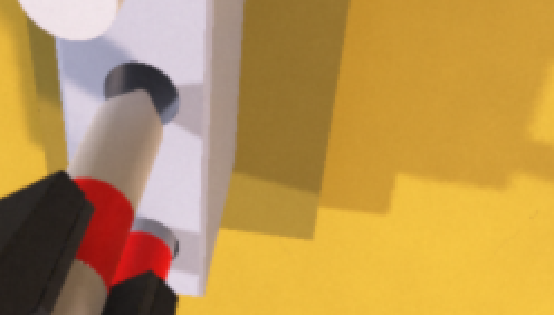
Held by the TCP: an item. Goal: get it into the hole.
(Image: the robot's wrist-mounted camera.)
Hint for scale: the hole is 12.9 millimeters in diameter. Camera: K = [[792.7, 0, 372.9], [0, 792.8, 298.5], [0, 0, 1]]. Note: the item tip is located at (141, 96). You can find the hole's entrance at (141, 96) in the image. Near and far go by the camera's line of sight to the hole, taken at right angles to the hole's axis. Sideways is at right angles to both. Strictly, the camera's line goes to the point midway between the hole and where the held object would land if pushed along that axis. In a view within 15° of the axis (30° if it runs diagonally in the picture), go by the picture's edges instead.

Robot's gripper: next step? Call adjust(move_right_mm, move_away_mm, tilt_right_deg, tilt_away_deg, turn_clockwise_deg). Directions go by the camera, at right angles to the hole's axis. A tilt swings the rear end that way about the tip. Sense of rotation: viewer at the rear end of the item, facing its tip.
adjust(0.0, 0.1, 0, 0, 0)
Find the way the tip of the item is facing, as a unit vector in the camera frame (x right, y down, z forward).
[0.00, -0.69, 0.73]
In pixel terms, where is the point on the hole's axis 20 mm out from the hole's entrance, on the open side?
(114, 161)
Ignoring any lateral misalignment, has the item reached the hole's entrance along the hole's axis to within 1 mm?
yes
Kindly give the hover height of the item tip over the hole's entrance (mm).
0.1 mm
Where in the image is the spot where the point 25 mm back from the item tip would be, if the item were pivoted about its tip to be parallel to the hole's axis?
(106, 181)
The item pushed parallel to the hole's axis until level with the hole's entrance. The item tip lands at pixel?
(142, 96)
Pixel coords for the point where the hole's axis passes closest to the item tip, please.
(141, 96)
